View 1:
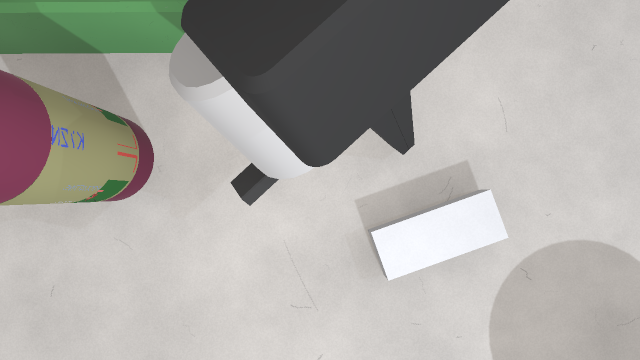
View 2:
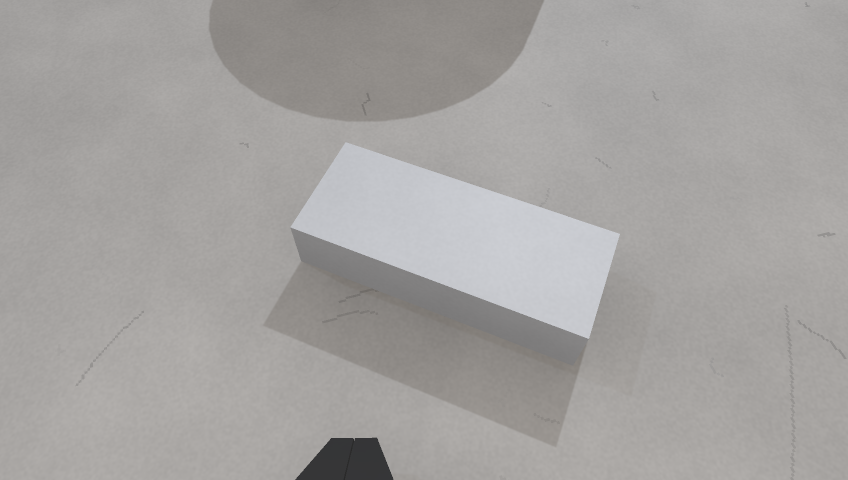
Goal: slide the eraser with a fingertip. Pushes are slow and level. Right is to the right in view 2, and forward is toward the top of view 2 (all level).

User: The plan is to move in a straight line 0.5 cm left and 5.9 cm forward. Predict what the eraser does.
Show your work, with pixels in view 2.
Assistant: The push goes from (355, 462) to (348, 173).
In view 2, it goes mostly up.
The center of mass is at (453, 248).
The push's line passes left of the center of mass.
Pushing up, left of the center of mass, turns it clockwise.
Answer: It slides, and turns clockwise by about 35° (seen from above).
